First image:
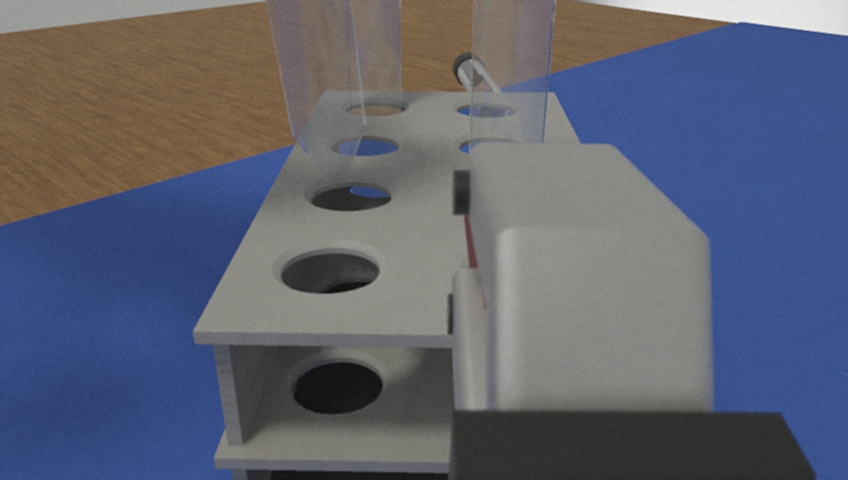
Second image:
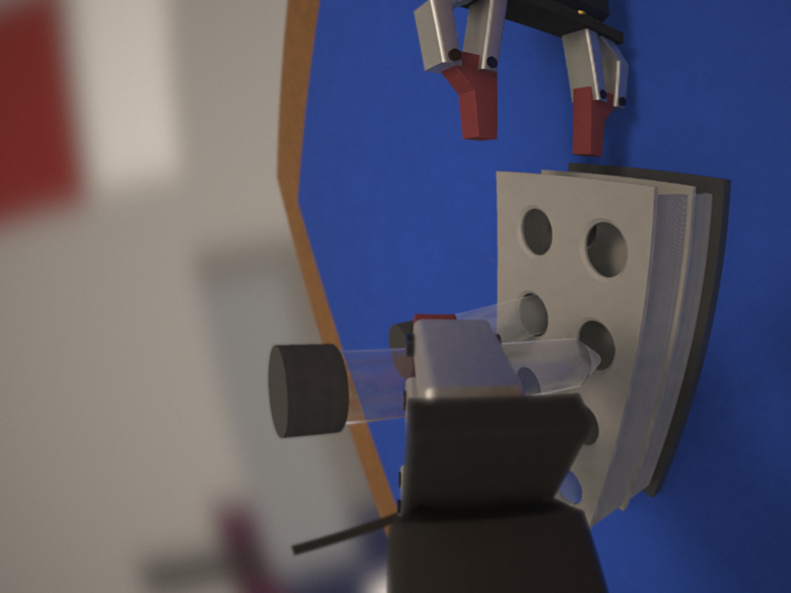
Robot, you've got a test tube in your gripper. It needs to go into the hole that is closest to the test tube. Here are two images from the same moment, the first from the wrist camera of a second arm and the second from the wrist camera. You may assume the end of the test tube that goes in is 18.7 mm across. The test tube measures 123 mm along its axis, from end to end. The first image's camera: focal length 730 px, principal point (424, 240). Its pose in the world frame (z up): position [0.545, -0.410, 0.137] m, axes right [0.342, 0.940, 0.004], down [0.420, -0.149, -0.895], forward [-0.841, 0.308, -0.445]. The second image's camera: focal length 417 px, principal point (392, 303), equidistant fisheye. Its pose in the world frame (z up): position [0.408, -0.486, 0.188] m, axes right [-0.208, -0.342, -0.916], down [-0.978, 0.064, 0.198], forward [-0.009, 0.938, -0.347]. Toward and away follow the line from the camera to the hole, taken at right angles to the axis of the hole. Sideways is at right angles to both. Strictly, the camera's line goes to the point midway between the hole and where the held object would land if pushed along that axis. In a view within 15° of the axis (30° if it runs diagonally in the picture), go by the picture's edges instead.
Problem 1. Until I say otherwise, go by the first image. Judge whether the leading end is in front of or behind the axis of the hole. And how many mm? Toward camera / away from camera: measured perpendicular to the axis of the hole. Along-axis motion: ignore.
4.2 mm behind
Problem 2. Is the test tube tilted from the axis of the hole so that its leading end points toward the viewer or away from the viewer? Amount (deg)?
13 degrees away
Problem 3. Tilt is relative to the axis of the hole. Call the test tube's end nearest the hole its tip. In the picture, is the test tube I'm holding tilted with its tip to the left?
No
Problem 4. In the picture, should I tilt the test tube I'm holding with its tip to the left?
Yes
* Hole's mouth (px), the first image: (350, 192)
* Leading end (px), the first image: (337, 181)
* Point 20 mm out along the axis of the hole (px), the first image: (347, 118)
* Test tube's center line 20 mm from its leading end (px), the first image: (327, 115)
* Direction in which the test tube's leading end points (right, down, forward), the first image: [0.05, 0.77, 0.64]
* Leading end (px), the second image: (596, 359)
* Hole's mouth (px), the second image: (593, 346)
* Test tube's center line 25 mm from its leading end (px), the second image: (557, 365)
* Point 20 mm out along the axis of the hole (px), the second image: (558, 360)
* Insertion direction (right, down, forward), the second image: [0.92, -0.20, 0.35]
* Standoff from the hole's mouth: 1.6 mm
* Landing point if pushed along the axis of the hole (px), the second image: (598, 358)
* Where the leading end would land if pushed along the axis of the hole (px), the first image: (337, 186)
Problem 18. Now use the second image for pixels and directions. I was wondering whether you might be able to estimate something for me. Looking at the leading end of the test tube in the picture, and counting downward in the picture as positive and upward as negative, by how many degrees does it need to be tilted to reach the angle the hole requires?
-9°
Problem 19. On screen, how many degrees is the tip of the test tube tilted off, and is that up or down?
9°, down
